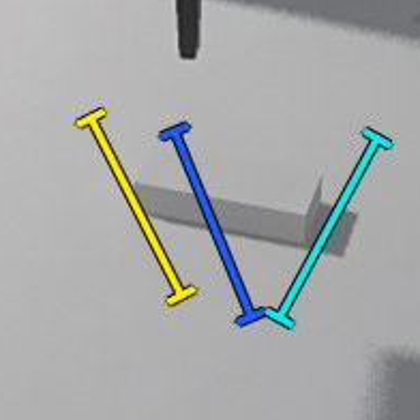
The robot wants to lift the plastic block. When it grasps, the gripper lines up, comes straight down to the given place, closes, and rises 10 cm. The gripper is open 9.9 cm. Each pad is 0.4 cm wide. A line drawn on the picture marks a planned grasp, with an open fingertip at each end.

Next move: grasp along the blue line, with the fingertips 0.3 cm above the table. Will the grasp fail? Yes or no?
No
